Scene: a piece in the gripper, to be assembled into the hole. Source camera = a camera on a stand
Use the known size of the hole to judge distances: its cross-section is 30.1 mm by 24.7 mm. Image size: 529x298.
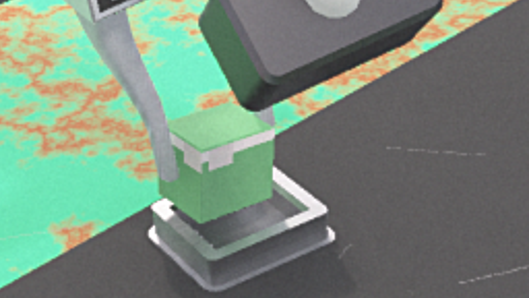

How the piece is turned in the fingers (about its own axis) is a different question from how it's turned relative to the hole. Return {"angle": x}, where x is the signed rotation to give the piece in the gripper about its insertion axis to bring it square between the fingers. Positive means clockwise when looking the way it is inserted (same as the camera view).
{"angle": 5}

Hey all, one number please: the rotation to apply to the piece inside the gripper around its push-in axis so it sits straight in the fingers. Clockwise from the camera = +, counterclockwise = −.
5°

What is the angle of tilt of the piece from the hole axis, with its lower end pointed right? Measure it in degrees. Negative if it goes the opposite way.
-6

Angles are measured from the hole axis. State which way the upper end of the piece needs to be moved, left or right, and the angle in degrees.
Left, 6 degrees

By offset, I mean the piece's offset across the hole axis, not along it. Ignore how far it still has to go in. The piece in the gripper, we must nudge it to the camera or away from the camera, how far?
To the camera, 4.2 mm.

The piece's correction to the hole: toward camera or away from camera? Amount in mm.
Toward camera, 4.2 mm.

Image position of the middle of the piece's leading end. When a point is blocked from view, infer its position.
(214, 197)

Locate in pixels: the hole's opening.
(238, 207)

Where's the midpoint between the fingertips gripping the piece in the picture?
(218, 154)

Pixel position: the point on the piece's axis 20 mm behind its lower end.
(216, 138)

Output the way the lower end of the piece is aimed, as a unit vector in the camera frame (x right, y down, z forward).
[-0.02, 0.89, 0.45]

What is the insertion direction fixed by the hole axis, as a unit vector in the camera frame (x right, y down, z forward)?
[0.08, 0.86, 0.50]

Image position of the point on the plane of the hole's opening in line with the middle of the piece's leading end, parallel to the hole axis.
(215, 202)
